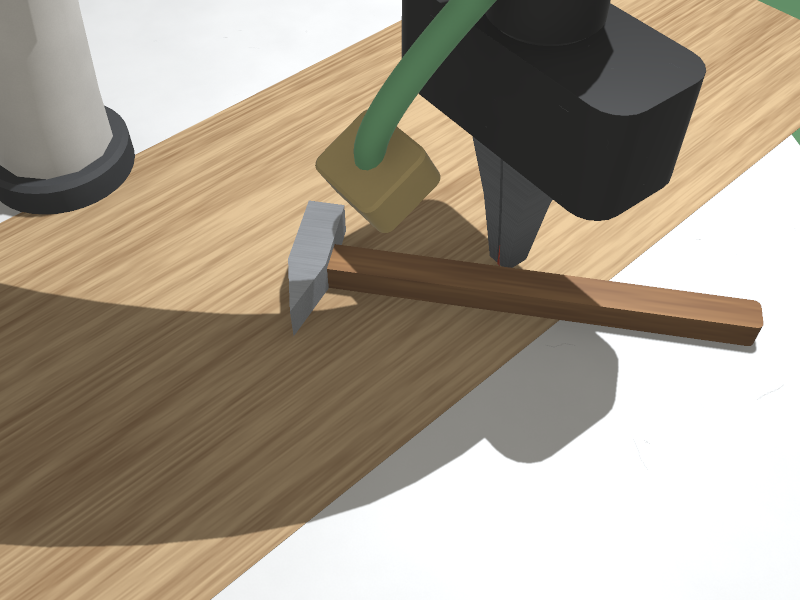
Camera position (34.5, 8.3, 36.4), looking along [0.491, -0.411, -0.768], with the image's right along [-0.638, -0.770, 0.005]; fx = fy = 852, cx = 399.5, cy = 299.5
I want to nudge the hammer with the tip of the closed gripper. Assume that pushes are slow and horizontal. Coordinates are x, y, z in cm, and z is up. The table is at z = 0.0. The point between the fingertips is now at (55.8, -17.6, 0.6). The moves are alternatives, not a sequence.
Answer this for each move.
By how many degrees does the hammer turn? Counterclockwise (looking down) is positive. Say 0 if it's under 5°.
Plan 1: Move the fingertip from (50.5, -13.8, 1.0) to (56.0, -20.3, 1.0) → 29
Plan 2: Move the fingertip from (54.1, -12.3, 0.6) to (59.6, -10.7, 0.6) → 20
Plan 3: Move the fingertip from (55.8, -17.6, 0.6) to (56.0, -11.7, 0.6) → -29
